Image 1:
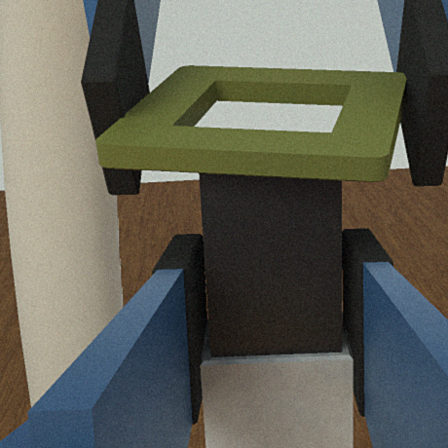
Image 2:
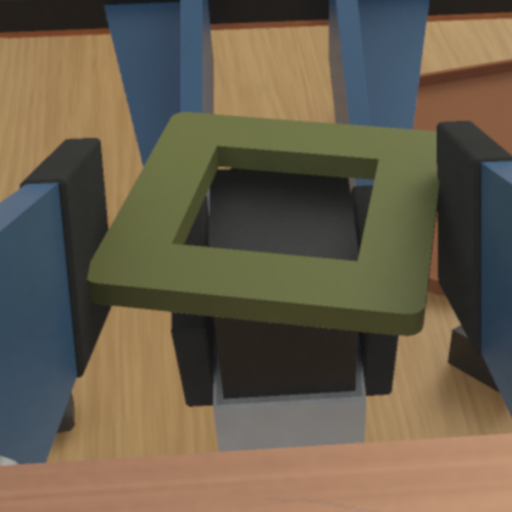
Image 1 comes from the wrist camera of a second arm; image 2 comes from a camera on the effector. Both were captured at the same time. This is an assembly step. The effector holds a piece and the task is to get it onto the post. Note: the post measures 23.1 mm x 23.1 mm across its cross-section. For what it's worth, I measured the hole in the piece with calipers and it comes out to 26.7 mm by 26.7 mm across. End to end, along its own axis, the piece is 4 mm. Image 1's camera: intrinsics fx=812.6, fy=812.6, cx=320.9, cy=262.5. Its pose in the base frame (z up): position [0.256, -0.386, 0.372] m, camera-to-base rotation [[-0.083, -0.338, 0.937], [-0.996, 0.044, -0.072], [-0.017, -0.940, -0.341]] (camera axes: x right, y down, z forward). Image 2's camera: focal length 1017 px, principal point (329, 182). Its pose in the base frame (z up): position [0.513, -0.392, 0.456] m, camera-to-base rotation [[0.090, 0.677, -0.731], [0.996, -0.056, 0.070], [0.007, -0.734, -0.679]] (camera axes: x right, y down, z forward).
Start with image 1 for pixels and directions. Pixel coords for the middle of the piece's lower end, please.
(268, 126)
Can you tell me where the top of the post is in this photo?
(270, 155)
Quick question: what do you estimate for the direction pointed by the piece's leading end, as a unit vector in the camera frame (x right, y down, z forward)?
[0.01, 0.88, 0.48]
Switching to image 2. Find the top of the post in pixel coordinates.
(281, 213)
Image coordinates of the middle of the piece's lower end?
(282, 220)
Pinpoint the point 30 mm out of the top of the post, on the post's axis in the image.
(275, 61)
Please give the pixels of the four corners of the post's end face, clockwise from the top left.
(210, 169), (346, 162), (359, 262), (208, 270)
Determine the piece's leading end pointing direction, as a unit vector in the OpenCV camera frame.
[0.00, 0.83, 0.56]
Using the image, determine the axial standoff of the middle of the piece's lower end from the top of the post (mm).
4
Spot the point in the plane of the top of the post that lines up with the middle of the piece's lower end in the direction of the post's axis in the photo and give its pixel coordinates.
(283, 239)
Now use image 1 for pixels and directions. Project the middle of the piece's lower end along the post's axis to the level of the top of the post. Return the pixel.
(269, 149)
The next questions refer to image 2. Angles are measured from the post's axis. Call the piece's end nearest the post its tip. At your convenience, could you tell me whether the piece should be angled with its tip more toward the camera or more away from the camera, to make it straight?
Away
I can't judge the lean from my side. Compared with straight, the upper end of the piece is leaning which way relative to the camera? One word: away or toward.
away
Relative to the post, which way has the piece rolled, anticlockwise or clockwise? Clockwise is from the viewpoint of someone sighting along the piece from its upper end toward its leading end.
clockwise
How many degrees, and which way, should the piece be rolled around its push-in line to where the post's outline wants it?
13° counterclockwise.
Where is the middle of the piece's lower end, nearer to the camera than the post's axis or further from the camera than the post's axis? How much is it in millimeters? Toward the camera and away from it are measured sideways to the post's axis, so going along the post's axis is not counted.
6 mm nearer
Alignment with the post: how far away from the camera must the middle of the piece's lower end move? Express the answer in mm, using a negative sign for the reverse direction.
6
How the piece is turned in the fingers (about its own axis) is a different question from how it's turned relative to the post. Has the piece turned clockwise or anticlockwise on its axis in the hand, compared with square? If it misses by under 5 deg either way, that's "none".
clockwise
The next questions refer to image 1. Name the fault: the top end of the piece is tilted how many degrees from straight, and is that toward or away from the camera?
9 degrees toward the camera
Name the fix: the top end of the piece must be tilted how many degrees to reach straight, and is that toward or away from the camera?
9 degrees away from the camera
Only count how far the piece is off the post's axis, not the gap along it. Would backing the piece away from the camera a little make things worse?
Yes
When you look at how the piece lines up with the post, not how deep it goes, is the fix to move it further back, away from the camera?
No
